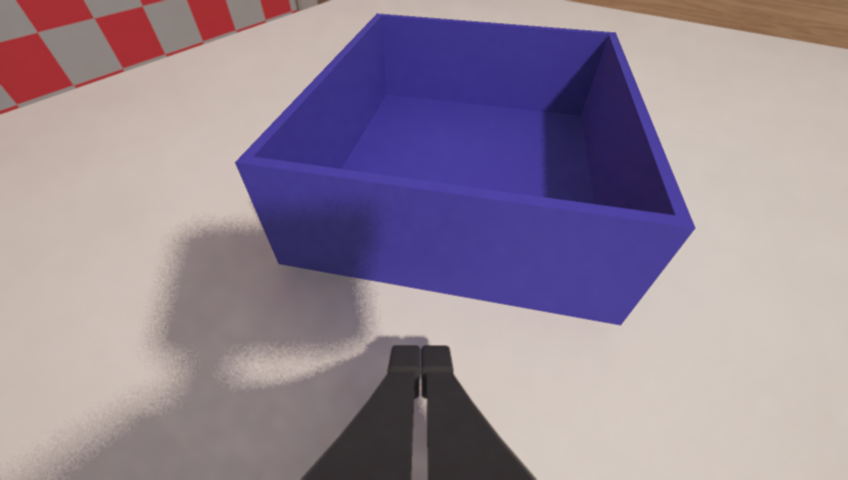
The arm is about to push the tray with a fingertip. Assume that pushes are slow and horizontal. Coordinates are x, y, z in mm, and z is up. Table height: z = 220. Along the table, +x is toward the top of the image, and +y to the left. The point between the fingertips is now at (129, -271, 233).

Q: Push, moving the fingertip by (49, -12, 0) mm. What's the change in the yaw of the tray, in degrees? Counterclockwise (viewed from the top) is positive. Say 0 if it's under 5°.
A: 0

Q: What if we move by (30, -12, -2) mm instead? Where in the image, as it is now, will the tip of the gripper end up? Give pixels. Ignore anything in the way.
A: (456, 281)

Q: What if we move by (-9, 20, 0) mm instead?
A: (350, 388)

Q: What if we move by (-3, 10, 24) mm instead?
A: (379, 325)
